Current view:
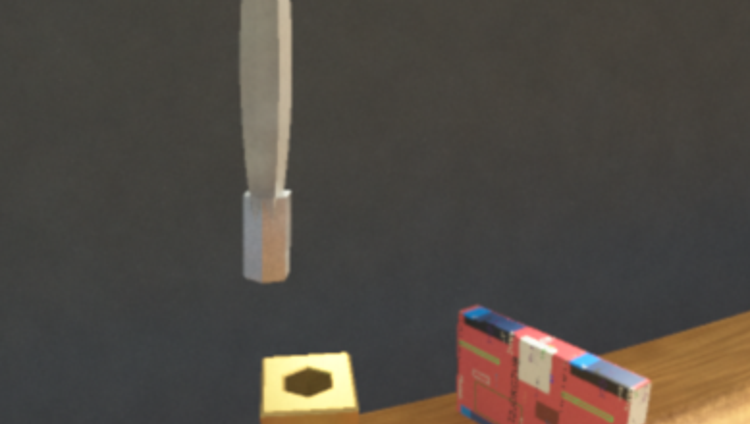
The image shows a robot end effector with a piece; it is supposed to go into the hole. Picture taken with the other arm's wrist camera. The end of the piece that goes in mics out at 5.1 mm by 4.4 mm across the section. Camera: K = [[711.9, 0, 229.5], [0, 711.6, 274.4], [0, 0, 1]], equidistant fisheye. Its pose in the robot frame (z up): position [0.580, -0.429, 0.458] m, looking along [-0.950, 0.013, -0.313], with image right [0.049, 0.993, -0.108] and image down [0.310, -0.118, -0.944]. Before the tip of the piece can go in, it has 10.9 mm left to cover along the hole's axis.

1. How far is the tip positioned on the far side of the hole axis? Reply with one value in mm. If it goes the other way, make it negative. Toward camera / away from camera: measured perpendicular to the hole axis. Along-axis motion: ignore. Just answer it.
4.6
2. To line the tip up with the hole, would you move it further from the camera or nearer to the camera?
Nearer
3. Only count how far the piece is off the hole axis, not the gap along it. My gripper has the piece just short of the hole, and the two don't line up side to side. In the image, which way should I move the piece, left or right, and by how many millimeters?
Right, 3.7 mm
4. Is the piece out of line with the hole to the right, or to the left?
left
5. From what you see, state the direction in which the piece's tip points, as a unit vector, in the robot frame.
[-0.03, -0.09, -1.00]
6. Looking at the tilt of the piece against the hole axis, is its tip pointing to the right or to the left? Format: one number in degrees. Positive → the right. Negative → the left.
-4.3
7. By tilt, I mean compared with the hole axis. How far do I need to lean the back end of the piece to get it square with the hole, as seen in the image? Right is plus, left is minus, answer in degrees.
-4.3°
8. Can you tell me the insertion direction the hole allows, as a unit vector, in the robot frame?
[-0.13, -0.01, -0.99]
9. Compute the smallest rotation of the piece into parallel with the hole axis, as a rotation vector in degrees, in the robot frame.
[5, 6, -1]
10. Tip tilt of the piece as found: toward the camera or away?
As found, the tip is tilted 6.1° toward the camera.
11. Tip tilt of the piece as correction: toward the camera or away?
As correction, the tip should be tilted 6.1° away from the camera.
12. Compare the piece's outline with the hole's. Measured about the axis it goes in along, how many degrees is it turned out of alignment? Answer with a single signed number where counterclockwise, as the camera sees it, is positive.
-10.2 degrees
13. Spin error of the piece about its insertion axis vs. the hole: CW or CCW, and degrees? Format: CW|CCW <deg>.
CW 10.2
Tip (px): [267, 275]
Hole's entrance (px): [307, 381]
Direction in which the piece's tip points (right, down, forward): [0.01, 0.94, 0.34]
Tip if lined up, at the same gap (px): [303, 292]
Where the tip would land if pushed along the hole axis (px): [273, 360]
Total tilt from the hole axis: 7.5°
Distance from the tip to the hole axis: 5.9 mm
